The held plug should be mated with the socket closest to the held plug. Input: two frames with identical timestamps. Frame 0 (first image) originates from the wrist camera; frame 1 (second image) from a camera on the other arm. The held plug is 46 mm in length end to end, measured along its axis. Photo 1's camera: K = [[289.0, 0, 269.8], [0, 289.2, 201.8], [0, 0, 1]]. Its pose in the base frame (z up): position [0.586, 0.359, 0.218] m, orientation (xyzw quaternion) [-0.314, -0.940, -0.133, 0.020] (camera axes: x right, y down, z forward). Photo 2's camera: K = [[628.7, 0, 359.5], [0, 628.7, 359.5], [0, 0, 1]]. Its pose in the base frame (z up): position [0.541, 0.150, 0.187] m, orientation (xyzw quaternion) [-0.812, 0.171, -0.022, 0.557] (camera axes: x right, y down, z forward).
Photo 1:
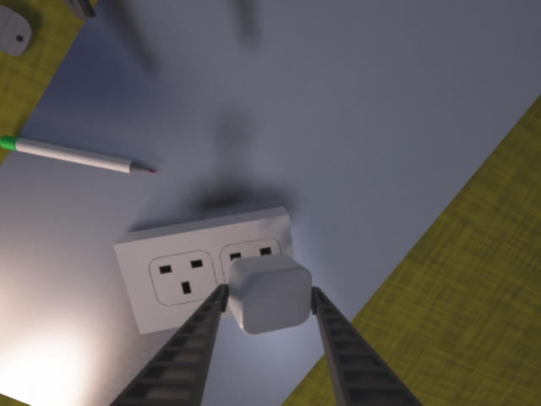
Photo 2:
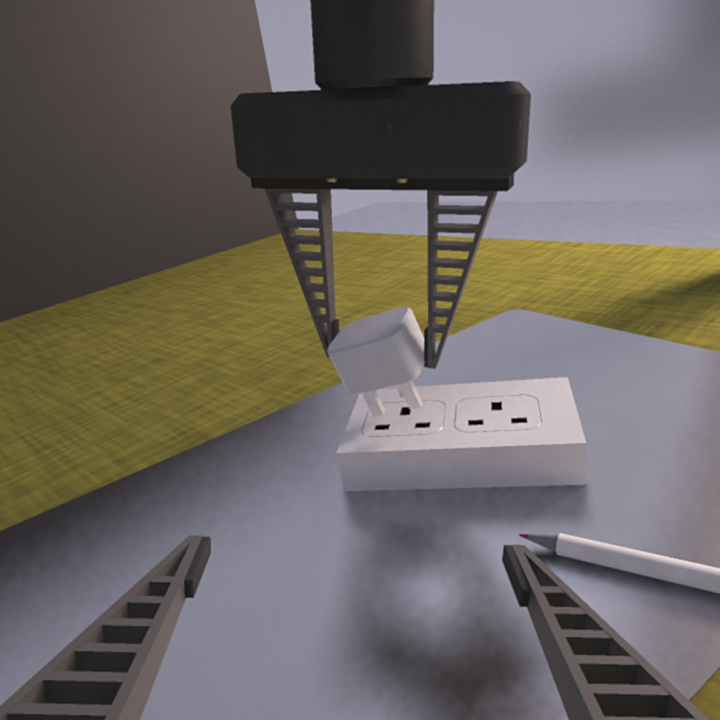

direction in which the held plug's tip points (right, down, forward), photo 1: [-0.36, -0.13, 0.92]
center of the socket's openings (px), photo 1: (252, 265)
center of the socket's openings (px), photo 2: (404, 417)
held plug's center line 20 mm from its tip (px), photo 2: (388, 370)
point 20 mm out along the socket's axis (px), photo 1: (254, 279)
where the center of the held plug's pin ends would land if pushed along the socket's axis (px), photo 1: (251, 265)
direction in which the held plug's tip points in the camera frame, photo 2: [0.41, 0.84, 0.36]

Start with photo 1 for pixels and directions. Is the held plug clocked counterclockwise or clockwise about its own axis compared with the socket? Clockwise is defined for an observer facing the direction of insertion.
clockwise

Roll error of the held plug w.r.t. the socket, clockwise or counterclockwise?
clockwise

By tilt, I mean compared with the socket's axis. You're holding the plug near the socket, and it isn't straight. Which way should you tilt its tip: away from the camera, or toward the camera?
toward

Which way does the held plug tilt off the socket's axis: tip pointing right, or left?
left

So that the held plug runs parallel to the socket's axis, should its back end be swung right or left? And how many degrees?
15° left
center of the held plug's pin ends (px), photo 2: (402, 401)
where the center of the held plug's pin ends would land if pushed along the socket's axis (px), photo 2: (405, 418)
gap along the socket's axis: 10.7 mm
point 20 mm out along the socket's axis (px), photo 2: (399, 385)
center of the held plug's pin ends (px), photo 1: (252, 271)
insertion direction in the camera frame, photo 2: [0.15, 0.91, 0.38]
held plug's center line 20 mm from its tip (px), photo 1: (262, 283)
